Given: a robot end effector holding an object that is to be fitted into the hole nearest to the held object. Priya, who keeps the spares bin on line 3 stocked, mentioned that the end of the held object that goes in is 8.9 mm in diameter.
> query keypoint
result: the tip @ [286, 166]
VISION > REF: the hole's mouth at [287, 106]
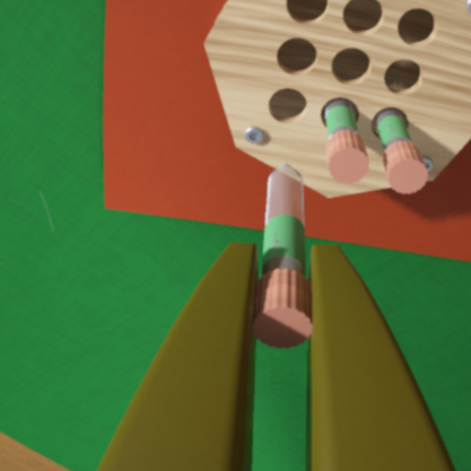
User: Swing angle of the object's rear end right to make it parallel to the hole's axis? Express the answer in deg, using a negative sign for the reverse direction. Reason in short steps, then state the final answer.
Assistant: Tip at [286, 166]
50 mm back along its center line: [283, 294]
If it were straight, that would be at [283, 294]
The difference has a component of 0.0 px left
At about 5.13 px/mm, that's 0.0 / 5.13 = 0.0 mm
Its rear end leans asin(0.0 / 50) = 0° that way
Answer: 0
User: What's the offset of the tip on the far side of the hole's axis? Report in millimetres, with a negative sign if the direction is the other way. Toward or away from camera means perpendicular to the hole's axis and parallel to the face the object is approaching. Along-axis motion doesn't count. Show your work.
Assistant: Tip at [286, 166], hole at [287, 106]
Gap along the axis ≈ 31.8 mm
Pushed straight in, it lands at [287, 117]
Its miss has a component of 11.6 px farther from the camera
Scale that way ≈ 2.87 px/mm
Offset = 11.6 / 2.87 = 4.0 mm
Answer: 4.0
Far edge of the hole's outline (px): [287, 123]
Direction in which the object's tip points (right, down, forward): [0.02, -0.65, 0.76]
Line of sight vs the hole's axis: 23°
